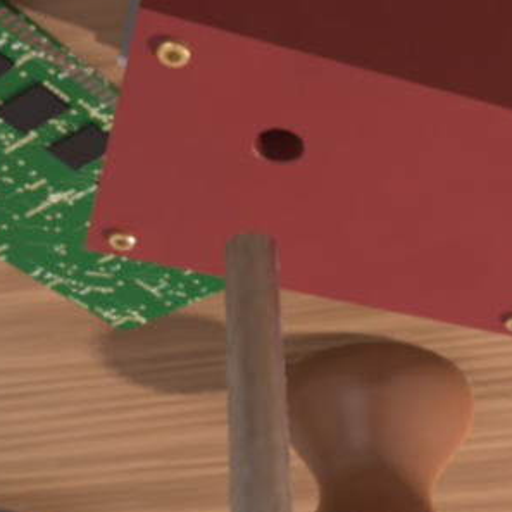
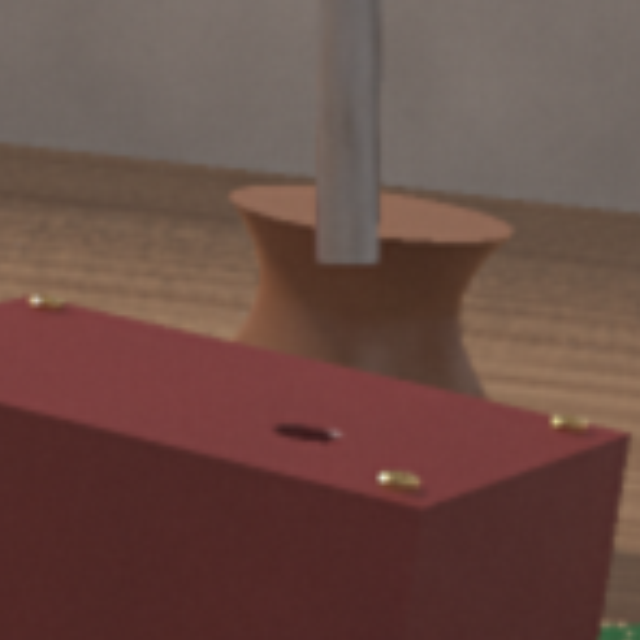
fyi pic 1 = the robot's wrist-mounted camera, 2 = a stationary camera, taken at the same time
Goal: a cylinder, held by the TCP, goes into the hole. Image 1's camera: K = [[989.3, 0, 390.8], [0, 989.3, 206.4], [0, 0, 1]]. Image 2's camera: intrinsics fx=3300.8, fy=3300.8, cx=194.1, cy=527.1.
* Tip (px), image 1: (250, 246)
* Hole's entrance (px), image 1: (278, 146)
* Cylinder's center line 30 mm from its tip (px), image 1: (259, 465)
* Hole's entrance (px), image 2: (308, 433)
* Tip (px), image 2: (346, 260)
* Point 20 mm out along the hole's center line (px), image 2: (331, 252)
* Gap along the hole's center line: 0.0198 m
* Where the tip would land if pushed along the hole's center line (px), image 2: (323, 440)
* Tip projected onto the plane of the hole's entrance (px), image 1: (262, 134)
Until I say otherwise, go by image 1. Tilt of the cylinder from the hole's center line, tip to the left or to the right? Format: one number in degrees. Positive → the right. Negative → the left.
-7
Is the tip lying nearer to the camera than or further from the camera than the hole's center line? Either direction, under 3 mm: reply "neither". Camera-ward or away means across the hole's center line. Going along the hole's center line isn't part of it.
neither
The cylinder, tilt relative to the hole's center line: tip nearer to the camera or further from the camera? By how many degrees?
0°
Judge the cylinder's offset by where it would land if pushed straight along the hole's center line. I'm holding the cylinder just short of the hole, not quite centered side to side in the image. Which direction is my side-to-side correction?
Rightward.
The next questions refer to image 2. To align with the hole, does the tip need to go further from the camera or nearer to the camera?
Further
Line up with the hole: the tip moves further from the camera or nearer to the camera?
Further
